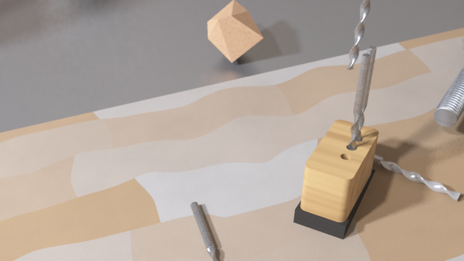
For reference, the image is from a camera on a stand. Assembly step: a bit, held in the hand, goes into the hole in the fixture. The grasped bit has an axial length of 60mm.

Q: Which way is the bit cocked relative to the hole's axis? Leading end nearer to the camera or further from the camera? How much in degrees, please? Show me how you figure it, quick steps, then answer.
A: If it were straight, the bit would be seen about 63° from end-on
It's seen about 70° from end-on
Its back end leans 70 - 63 = 7° further from the camera, so its leading end points nearer to the camera
Answer: nearer, 7°
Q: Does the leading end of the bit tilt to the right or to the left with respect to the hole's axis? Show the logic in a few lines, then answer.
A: Leading end at (350, 68)
20 mm back along its center line: (362, 19)
If it were straight, that would be at (357, 20)
The difference has a component of 4.6 px to the right
At about 2.71 px/mm, that's 4.6 / 2.71 = 1.7 mm
Its back end leans asin(1.7 / 20) = 5° that way, so its leading end points to the left
Answer: left
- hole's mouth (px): (345, 156)
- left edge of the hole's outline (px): (340, 155)
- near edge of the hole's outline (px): (345, 159)
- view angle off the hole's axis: 55°
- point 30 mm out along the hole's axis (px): (355, 96)
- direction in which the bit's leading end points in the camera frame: [-0.14, 0.87, 0.47]
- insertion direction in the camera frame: [-0.03, 0.83, 0.55]
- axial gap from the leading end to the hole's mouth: 42.4 mm
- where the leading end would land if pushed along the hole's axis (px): (337, 157)
